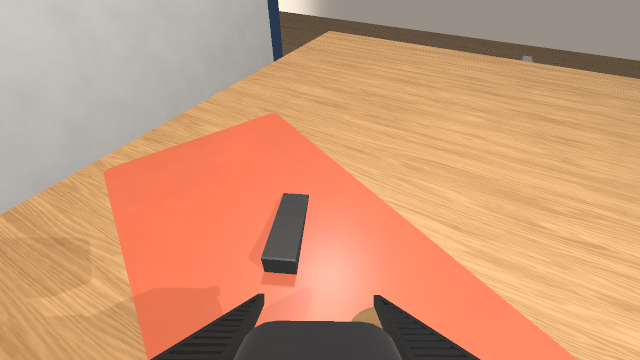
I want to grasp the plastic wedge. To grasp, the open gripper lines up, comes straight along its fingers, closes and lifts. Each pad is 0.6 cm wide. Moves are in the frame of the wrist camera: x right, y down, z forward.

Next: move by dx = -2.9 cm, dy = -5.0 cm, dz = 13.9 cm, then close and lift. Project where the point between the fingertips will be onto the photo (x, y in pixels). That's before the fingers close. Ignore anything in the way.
(293, 199)

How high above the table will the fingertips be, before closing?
0.6 cm

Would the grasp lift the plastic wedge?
Yes
